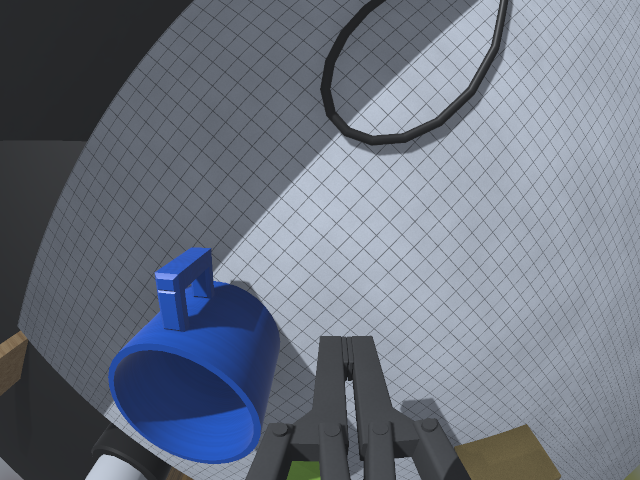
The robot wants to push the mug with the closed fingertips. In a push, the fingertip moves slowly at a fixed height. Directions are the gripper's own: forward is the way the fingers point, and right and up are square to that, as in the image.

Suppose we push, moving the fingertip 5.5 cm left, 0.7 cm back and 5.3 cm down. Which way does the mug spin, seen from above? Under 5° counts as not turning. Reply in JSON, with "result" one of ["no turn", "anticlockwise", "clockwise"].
{"result": "clockwise"}

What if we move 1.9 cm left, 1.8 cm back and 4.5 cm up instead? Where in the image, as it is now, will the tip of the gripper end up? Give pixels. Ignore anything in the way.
(293, 268)

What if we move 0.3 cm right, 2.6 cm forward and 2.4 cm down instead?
(346, 349)

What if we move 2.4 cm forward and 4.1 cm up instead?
(346, 234)

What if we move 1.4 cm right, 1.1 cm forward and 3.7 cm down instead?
(367, 385)
